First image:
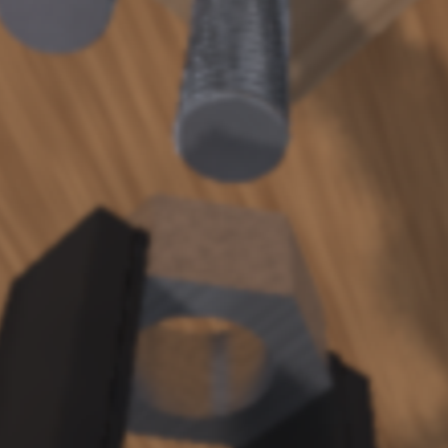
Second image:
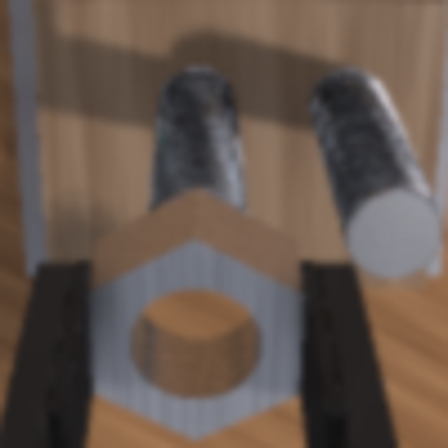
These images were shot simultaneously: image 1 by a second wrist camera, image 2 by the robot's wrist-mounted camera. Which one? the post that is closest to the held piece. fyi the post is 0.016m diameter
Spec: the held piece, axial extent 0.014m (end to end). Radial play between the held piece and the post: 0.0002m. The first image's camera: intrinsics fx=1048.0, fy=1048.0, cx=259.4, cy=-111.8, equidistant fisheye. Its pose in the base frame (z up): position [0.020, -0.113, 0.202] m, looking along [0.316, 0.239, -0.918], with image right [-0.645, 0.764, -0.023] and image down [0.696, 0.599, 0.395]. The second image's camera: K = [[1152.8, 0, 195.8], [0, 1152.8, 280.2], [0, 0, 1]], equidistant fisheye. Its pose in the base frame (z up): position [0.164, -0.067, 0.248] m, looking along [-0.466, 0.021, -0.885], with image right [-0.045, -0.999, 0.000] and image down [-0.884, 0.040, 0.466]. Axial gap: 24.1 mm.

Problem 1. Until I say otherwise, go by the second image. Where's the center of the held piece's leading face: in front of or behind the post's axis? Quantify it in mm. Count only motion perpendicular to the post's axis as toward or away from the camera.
4.0 mm in front
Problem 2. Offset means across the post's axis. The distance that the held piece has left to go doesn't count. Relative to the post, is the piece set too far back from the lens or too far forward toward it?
Too far forward toward the lens, 4.0 mm.
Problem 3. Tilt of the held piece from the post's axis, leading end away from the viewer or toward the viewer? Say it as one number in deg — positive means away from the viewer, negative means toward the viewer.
-4
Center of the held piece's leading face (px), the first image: (199, 284)
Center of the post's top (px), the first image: (230, 141)
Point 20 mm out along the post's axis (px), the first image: (223, 243)
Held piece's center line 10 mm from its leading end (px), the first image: (197, 345)
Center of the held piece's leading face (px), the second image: (197, 287)
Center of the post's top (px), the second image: (197, 235)
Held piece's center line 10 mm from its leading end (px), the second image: (196, 329)
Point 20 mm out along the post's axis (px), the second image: (198, 298)
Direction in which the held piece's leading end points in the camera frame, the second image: [0.02, -0.52, 0.85]
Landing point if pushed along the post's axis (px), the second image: (197, 211)
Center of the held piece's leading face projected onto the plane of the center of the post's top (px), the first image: (211, 159)
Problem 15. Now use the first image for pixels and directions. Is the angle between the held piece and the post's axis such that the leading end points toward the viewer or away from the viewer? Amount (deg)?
2° away
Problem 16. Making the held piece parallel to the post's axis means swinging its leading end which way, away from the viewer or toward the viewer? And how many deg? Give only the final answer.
2° toward
